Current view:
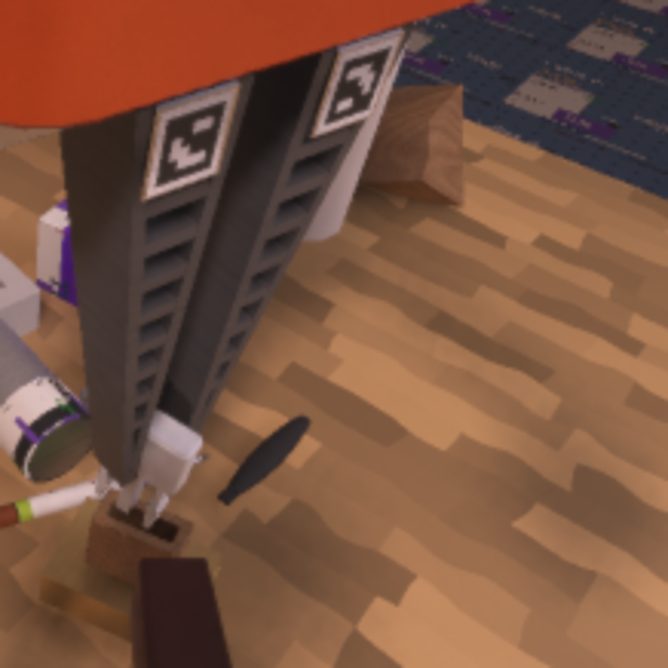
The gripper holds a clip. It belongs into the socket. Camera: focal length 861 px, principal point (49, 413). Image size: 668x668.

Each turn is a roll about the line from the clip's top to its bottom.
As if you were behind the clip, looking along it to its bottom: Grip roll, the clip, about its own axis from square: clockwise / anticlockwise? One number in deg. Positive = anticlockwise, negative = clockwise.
20
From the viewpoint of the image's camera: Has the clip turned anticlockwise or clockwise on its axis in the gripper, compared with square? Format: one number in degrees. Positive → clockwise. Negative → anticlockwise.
-20
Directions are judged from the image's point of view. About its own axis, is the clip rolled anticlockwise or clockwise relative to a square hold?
anticlockwise
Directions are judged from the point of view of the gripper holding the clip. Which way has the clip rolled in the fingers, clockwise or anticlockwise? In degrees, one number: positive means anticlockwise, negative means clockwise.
20
